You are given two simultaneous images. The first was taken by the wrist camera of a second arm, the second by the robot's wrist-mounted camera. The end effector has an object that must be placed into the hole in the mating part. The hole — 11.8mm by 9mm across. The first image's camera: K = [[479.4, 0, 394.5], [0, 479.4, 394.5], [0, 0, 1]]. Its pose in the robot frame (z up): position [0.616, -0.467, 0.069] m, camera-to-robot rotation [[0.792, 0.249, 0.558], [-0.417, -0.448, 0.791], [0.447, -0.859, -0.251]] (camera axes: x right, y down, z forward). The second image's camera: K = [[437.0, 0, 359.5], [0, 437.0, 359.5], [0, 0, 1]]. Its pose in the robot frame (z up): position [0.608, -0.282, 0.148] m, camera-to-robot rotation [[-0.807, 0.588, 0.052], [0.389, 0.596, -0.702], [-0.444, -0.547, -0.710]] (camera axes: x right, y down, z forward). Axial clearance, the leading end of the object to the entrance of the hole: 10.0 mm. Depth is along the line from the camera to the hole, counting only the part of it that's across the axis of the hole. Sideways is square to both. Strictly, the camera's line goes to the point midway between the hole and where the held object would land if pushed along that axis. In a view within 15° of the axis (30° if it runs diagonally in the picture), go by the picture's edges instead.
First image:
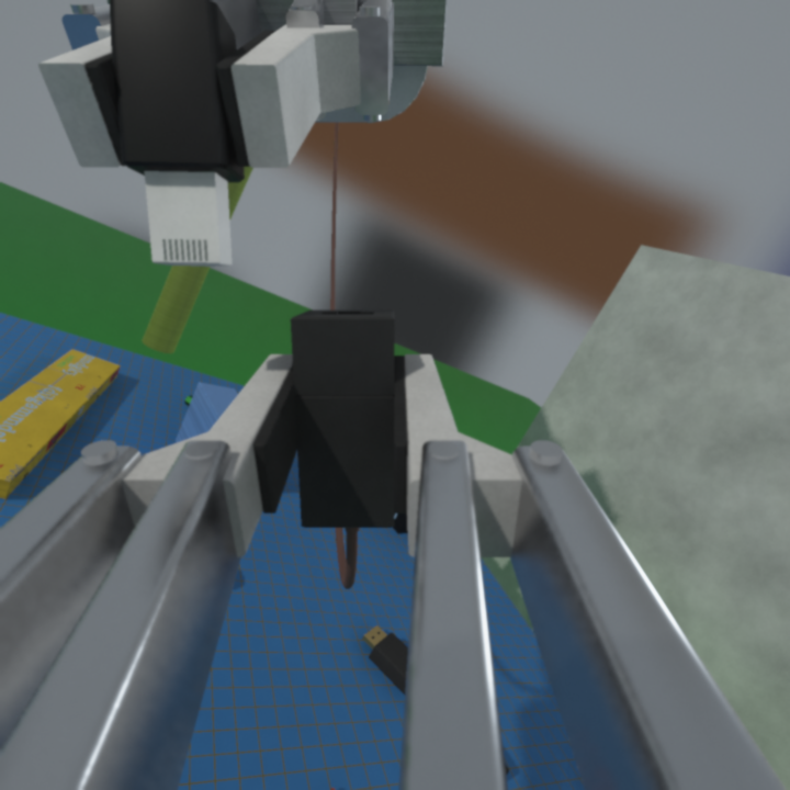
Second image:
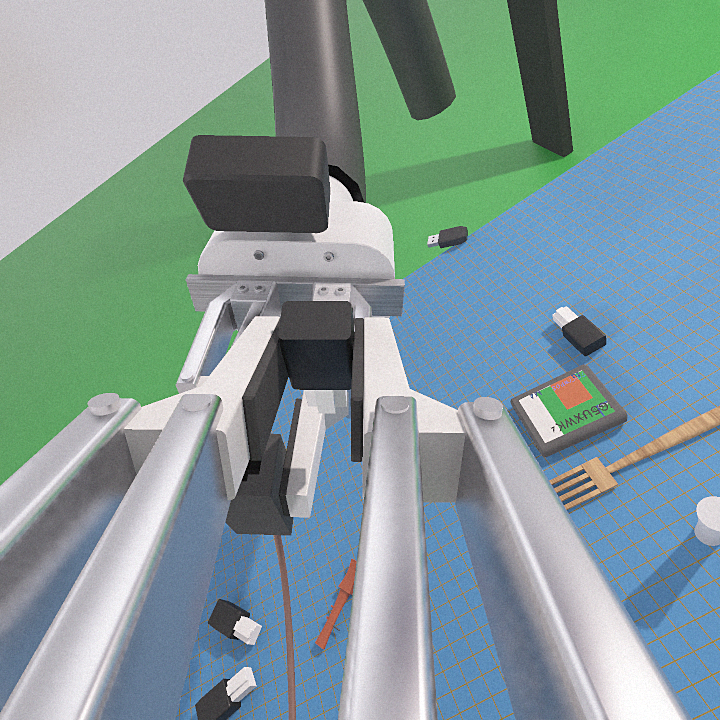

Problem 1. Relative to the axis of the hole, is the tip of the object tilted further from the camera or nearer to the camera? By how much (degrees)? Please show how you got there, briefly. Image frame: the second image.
Tip at (328, 397)
30 mm back along its center line: (319, 340)
If it were straight, that would be at (320, 337)
The difference has a component of 2.8 px nearer to the camera
At about 3.25 px/mm, that's 2.8 / 3.25 = 0.9 mm
Its back end leans asin(0.9 / 30) = 2° that way, so its tip points further from the camera
Final answer: 2° further
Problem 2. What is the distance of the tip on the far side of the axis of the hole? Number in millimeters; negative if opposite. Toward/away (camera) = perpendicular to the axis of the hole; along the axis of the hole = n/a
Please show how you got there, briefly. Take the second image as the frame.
The second image: tip at (328, 397), hole at (241, 463)
The first image: tip at (193, 264), hole at (347, 313)
Let g be the gap along the axis, d the offset away from the second image's camera, and s the offset to the right in the second image
s ≈ 30.5 mm
In the second image it looks 3.0 mm out along the axis: 0.43 g + 0.87 d - 0.23 s = 3.0
In the first image it looks 8.8 mm out along the axis: 1.0 g - 0.07 d - 0.02 s = 8.8
Solving: g = 9.9 mm, d = 6.6 mm
Final answer: 6.6
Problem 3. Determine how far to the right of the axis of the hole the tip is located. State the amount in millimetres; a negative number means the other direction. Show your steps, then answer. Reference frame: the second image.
Tip at (328, 397), hole at (241, 463)
Gap along the axis ≈ 10.0 mm
Pushed straight in, it lands at (329, 412)
Its miss has a component of 99.5 px to the right
Scale that way ≈ 3.27 px/mm
Offset = 99.5 / 3.27 = 30.4 mm
Final answer: 30.4
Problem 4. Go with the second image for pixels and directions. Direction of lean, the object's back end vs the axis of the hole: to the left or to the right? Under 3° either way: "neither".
neither
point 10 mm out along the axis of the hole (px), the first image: (345, 266)
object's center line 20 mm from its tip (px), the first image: (185, 143)
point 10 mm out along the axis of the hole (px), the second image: (233, 449)
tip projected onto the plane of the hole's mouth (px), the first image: (199, 321)
